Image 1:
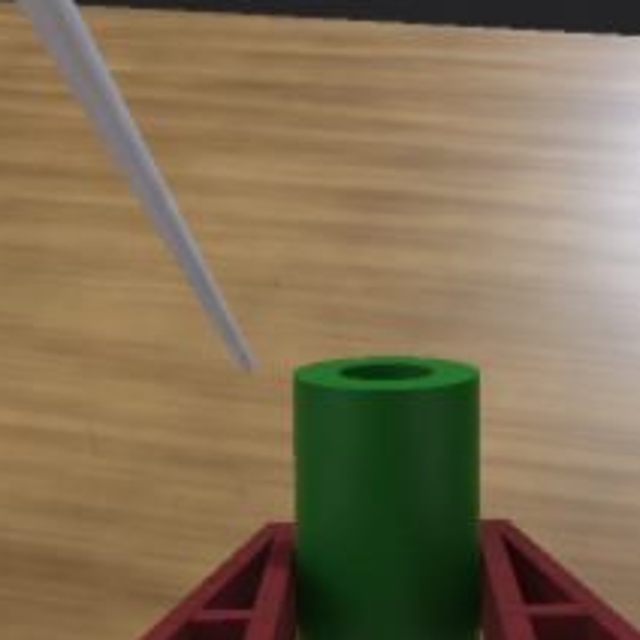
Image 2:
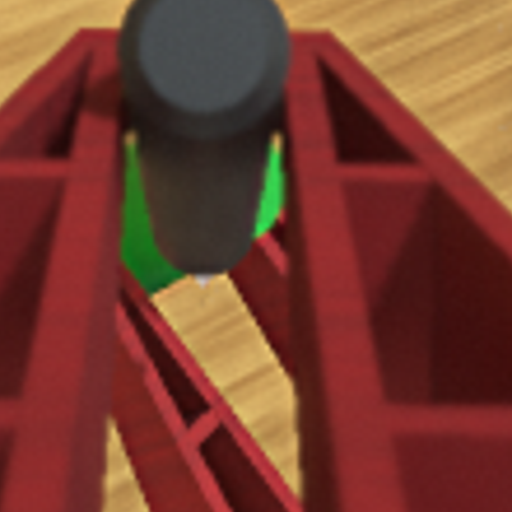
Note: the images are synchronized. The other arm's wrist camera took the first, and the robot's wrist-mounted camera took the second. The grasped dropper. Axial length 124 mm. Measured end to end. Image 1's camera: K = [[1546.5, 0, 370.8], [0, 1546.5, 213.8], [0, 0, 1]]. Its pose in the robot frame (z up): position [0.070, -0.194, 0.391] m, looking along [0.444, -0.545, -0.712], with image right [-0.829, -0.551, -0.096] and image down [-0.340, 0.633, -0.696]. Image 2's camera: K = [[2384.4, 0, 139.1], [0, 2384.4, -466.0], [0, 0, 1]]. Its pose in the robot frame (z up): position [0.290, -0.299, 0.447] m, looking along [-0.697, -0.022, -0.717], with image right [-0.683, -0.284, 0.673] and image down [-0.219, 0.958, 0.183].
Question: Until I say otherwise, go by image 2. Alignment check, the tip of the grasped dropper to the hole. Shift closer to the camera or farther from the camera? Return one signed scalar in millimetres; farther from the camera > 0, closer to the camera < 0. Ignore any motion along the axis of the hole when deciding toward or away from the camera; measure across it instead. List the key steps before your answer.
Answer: Image 2: tip at [203, 280], hole at [221, 171]
Image 1: tip at [250, 369], hole at [386, 371]
Let g be the gap along the axis, d the offset away from image 2's camera, and s the offset downward in image 2
s ≈ 7.6 mm
In image 2 it looks -6.3 mm out along the axis: 0.56 g + 0.83 d - 0.02 s = -6.3
In image 1 it looks 0.3 mm out along the axis: 0.98 g - 0.03 d - 0.17 s = 0.3
Solving: g = 1.4 mm, d = -8.3 mm
So: 8.3
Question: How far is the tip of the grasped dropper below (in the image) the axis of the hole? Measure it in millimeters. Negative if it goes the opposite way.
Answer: 7.6
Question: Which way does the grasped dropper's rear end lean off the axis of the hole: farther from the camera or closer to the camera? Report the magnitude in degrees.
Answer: Closer, 30°
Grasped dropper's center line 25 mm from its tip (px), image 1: [77, 59]
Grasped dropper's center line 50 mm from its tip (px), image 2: [203, 223]
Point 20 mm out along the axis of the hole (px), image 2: [330, 104]
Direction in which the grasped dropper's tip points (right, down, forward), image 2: [0.02, 0.37, 0.93]
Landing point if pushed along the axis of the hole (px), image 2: [196, 283]
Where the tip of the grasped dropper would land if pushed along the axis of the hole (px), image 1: [250, 389]
